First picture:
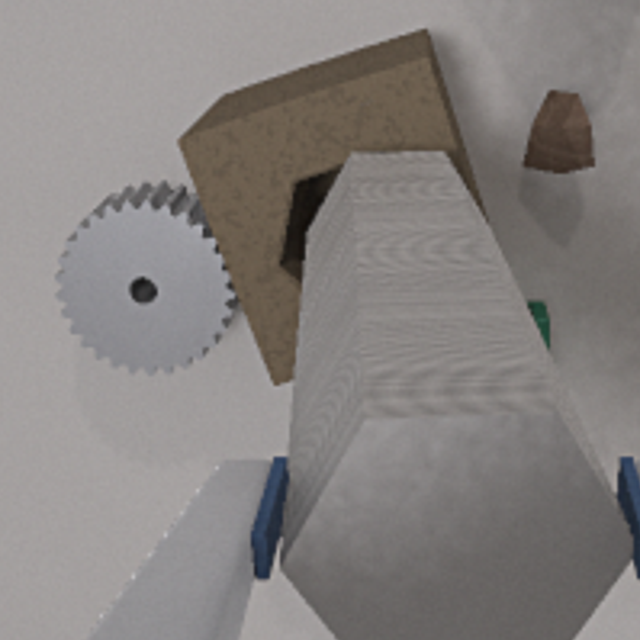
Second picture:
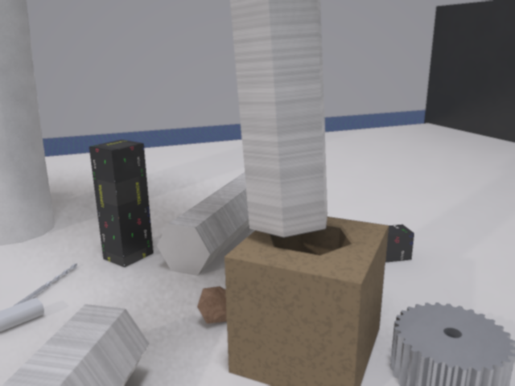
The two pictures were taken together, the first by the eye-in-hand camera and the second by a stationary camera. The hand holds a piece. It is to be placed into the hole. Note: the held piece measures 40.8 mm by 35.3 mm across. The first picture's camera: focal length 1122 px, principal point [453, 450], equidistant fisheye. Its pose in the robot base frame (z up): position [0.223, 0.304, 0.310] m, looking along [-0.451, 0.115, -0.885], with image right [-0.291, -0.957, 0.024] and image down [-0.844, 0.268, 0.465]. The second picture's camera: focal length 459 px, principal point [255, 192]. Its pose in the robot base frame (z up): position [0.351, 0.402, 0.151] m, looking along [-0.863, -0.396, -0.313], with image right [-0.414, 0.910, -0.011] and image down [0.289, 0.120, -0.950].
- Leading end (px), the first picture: [398, 229]
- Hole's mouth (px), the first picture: [362, 240]
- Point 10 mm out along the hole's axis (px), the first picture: [360, 253]
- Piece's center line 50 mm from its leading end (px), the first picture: [412, 301]
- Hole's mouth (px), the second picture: [309, 235]
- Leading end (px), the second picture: [289, 220]
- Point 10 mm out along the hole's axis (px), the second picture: [310, 216]
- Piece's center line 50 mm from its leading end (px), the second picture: [283, 116]
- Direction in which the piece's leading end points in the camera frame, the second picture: [0.08, 0.96, 0.28]
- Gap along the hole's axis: 7.0 mm
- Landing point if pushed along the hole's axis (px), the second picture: [289, 234]
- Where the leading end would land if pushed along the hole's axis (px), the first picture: [399, 220]
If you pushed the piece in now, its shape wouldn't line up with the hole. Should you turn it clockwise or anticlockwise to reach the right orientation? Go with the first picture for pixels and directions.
Turn it anticlockwise.
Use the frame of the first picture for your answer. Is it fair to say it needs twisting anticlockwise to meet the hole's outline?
Yes
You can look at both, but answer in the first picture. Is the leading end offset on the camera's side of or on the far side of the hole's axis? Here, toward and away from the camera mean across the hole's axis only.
Camera's side
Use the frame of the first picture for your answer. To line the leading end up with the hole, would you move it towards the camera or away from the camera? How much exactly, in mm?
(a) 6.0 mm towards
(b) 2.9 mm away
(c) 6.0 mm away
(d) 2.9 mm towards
c
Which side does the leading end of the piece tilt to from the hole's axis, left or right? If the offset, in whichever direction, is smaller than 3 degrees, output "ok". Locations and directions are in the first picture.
Left
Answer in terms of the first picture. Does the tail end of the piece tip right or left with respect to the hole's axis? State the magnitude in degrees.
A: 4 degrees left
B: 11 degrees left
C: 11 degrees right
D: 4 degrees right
D
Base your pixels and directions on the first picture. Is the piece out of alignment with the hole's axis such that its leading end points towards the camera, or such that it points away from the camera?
Away
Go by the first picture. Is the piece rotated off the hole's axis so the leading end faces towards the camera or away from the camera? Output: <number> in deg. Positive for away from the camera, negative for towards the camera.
+2
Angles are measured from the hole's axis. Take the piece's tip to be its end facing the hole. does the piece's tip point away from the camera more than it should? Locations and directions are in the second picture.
no
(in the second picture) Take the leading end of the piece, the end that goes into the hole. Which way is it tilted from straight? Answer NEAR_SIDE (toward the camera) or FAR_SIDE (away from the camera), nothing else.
NEAR_SIDE
